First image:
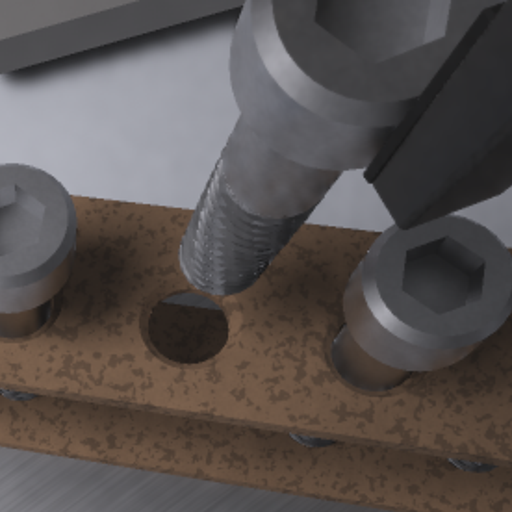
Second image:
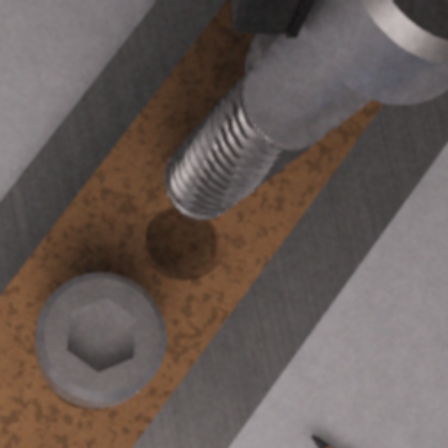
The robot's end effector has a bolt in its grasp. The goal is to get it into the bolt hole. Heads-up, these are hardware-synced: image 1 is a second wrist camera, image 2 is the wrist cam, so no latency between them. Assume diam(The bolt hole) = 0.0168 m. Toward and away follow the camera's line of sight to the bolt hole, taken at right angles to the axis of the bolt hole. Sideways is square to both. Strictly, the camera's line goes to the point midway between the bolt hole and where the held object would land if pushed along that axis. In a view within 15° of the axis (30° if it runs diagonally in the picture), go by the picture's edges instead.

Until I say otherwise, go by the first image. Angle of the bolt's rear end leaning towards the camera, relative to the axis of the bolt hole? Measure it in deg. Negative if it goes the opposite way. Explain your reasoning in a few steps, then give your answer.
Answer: If it were straight, the bolt would be seen about 32° from end-on
It's seen about 23° from end-on
Its rear end leans 32 - 23 = 9° closer to the camera, so its tip points farther from the camera
Final answer: 9
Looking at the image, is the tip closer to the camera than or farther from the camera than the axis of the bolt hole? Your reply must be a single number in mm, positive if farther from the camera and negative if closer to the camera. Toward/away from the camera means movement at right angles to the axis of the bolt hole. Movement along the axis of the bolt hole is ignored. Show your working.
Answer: The first image: tip at (222,254), bolt hole at (190,322)
The second image: tip at (199,182), bolt hole at (183,236)
Let g be the gap along the axis, d the offset away from the first image's camera, and s the offset to the right in the first image
s ≈ 1.3 mm
In the first image it looks 12.6 mm out along the axis: 0.46 g + 0.89 d - 0.01 s = 12.6
In the second image it looks -2.8 mm across the axis (right is positive): -0.97 d + 0.26 s = -2.8
Solving: g = 21.2 mm, d = 3.2 mm
Final answer: 3.2
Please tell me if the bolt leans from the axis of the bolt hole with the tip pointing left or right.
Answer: left
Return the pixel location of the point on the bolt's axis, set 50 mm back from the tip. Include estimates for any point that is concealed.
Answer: (317,101)
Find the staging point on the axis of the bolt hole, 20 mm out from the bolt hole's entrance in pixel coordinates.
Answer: (208,271)
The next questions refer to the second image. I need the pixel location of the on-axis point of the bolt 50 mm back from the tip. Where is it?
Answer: (350,44)
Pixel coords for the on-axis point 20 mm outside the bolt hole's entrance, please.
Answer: (205,200)
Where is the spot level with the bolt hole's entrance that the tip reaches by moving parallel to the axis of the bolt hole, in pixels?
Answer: (177,222)
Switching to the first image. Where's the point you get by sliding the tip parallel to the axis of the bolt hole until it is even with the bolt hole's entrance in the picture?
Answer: (201,309)
